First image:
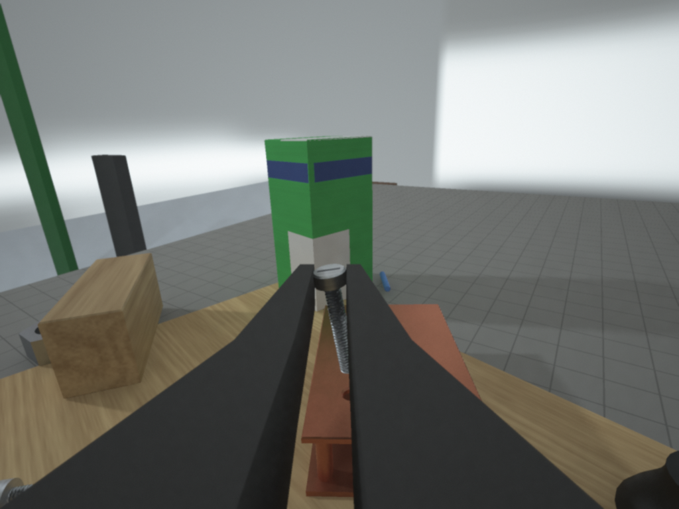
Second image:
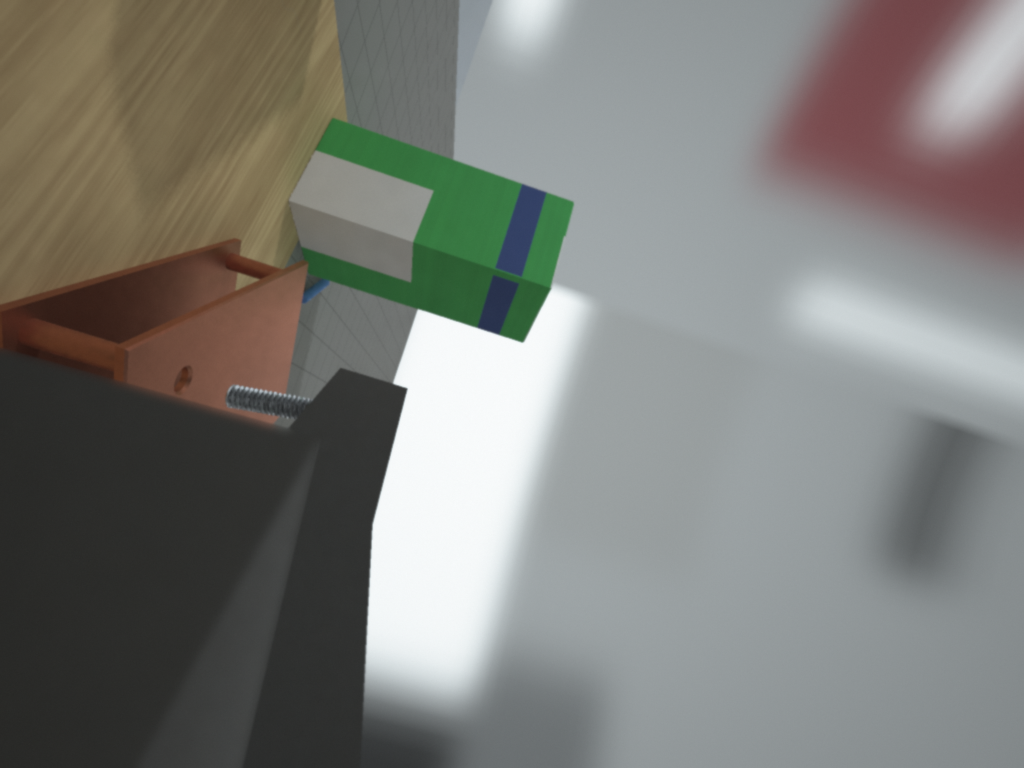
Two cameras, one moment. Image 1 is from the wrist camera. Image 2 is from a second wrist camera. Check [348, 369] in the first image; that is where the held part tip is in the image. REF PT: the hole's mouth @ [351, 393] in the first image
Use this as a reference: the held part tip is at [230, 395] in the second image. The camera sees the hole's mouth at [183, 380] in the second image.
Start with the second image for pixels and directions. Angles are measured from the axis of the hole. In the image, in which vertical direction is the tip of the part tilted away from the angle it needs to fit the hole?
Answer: Down
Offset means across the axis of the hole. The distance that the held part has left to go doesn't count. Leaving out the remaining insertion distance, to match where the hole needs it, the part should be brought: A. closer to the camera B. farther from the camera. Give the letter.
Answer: B
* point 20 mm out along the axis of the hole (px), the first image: [349, 339]
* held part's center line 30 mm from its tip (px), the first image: [330, 281]
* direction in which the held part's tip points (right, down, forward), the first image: [0.17, 0.93, 0.33]
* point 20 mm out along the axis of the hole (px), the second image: [279, 409]
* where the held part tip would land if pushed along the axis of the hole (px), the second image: [179, 380]
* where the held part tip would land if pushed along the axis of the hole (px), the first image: [349, 396]
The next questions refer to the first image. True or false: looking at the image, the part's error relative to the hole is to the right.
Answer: False
